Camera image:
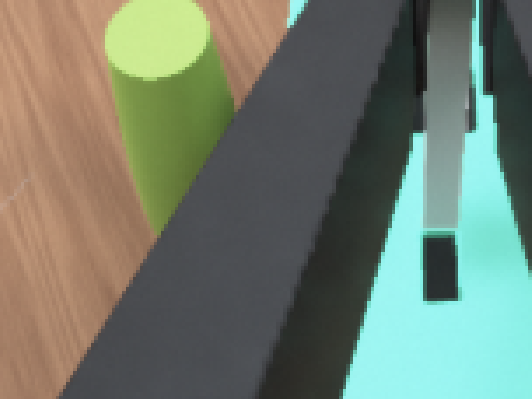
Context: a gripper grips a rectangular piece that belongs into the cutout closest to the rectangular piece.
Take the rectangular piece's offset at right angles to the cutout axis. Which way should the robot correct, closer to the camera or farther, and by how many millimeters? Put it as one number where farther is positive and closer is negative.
-2.7 mm
